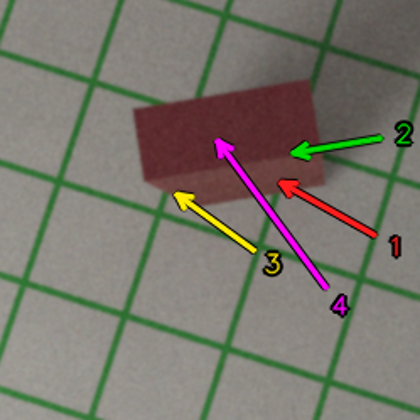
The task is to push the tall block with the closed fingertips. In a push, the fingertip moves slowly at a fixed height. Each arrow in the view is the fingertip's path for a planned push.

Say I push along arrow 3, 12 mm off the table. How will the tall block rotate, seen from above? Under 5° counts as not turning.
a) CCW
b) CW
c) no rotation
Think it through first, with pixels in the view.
The push goes from (253, 250) to (177, 194).
In the view, it goes mostly left.
The center of mass is at (243, 152). Projected to the push's height, it's at (253, 166).
The push's line passes below the center of mass.
Pushing left, below the center of mass, turns it clockwise.
Answer: b
